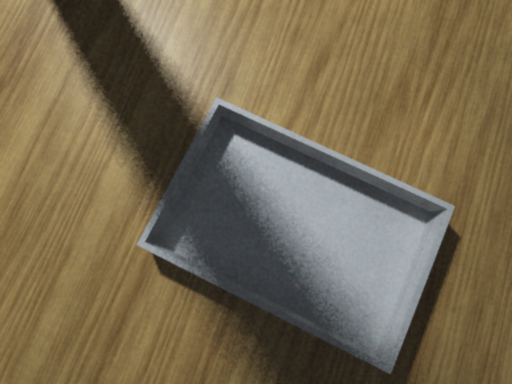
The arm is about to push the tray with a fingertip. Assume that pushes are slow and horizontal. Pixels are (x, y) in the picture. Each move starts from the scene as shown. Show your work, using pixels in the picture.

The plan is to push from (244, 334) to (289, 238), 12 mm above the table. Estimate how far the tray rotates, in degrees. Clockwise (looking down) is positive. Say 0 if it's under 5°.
Center of mass: (294, 226)
The line of the push goes through the center of mass.
That leaves almost no lever to turn it.
Answer: 0

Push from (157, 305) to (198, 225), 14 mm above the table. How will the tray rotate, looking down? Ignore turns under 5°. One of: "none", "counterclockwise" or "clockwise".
Center of mass: (294, 226)
Looking along the push, its line passes 62 mm left of the center of mass.
Pushing on the left turns it clockwise.
Answer: clockwise
